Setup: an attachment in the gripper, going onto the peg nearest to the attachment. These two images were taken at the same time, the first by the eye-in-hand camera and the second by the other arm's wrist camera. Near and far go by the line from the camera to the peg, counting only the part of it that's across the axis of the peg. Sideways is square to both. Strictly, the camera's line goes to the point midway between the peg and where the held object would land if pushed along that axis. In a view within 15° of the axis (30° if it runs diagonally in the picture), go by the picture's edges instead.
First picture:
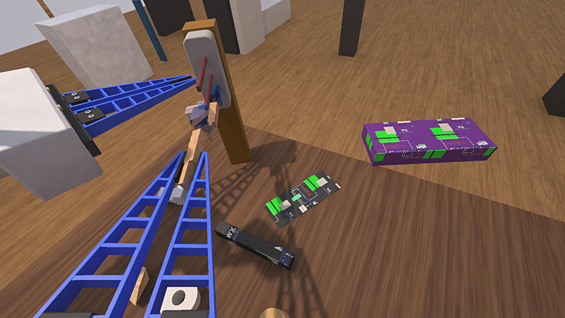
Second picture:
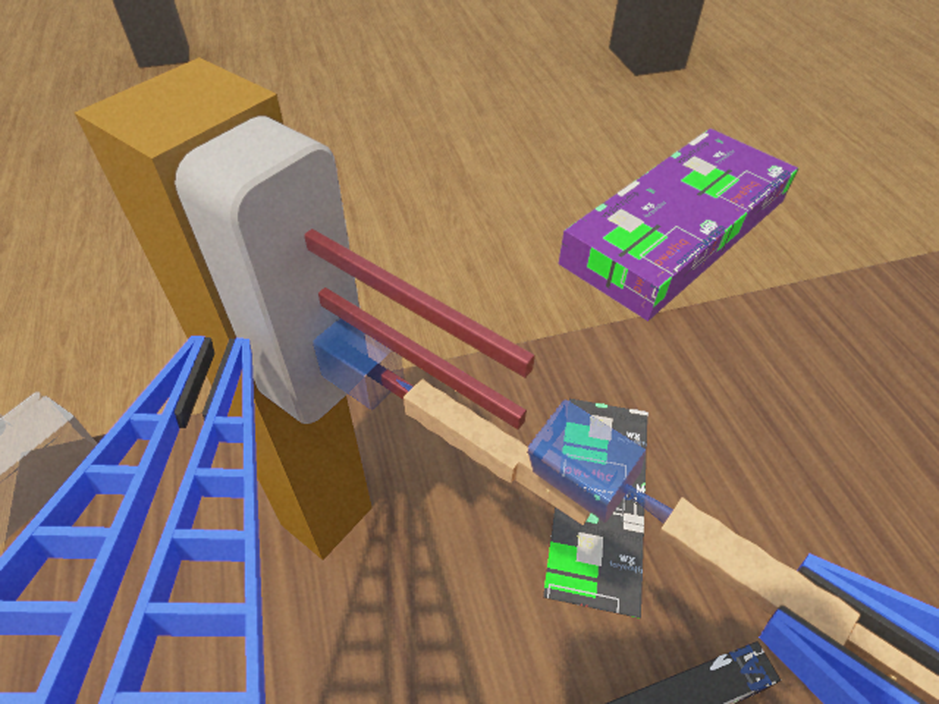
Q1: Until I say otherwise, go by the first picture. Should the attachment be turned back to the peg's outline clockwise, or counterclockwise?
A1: clockwise
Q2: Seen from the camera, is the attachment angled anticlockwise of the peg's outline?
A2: Yes
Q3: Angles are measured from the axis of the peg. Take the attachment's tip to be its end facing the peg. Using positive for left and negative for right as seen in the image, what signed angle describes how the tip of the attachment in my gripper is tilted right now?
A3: -3°
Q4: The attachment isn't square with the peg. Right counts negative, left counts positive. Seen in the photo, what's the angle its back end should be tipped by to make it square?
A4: -3°
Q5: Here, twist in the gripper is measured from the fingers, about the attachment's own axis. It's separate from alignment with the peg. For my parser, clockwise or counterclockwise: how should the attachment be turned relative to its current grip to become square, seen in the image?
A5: clockwise
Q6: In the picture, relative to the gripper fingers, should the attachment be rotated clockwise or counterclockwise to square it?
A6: It should be rotated clockwise.
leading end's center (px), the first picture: (205, 112)
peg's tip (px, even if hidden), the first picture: (205, 107)
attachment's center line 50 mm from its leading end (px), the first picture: (194, 151)
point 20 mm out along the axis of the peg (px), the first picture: (203, 121)
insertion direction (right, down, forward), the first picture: [-0.13, -0.72, 0.68]
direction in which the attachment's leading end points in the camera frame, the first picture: [-0.09, -0.72, 0.69]
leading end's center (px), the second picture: (548, 436)
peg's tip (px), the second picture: (522, 420)
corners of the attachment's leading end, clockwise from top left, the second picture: (565, 397), (567, 425), (531, 472), (525, 448)
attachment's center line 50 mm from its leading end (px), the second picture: (773, 586)
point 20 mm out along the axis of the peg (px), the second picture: (602, 469)
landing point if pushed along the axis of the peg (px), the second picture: (522, 420)
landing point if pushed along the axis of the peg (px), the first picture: (205, 107)
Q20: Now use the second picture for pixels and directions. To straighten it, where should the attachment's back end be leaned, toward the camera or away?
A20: It should be leaned away from the camera.
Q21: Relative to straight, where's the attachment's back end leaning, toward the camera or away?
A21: It's leaning toward the camera.
